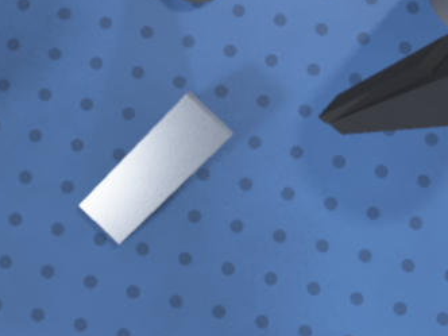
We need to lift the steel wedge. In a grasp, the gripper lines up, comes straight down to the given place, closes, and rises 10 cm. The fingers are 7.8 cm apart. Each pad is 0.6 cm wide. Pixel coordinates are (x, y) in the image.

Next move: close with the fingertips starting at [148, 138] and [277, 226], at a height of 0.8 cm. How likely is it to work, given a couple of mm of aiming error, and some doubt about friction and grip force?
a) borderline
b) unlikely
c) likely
a
